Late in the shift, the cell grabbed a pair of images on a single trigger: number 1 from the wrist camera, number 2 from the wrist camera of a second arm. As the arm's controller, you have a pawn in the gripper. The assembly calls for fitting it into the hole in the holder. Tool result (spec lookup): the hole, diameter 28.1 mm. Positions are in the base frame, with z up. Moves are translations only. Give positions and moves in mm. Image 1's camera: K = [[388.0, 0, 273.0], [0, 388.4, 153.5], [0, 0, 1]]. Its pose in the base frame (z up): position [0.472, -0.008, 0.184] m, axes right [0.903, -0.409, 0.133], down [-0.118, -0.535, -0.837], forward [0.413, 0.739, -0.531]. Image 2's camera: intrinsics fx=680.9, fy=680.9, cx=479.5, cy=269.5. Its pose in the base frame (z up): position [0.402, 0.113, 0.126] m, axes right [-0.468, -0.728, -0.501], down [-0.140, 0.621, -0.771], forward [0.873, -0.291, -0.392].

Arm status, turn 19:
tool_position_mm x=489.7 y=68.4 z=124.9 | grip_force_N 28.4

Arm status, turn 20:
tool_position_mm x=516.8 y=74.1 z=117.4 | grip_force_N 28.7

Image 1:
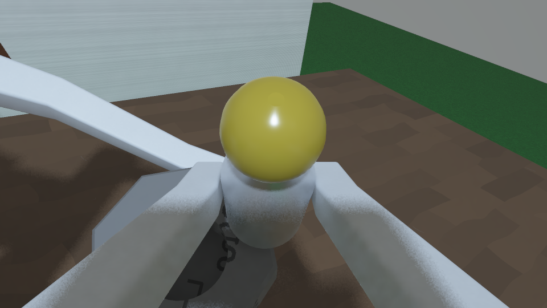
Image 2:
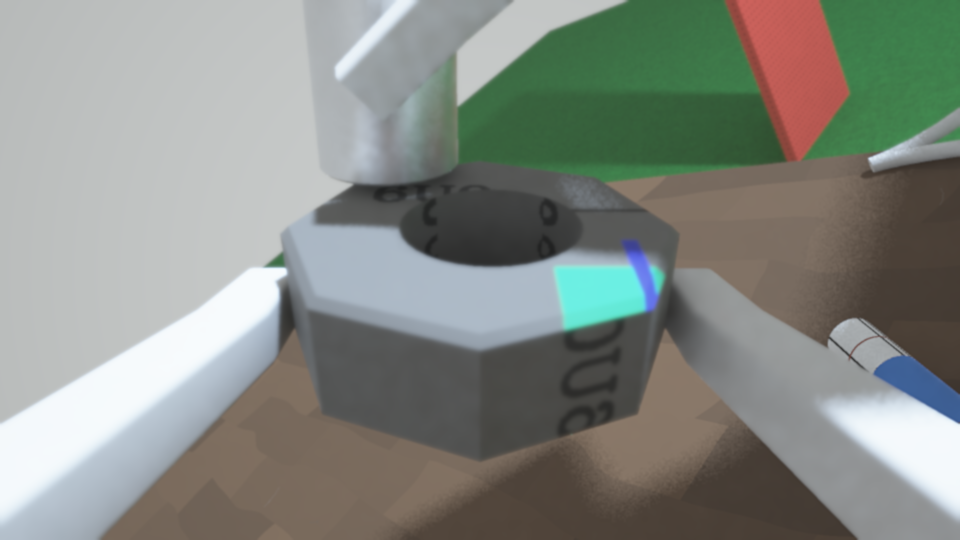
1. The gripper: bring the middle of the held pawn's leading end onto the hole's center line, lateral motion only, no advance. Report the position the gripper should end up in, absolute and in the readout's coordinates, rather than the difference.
x=489.7 y=73.3 z=107.8

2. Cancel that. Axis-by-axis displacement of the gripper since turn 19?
x=27.1 y=5.7 z=-7.5
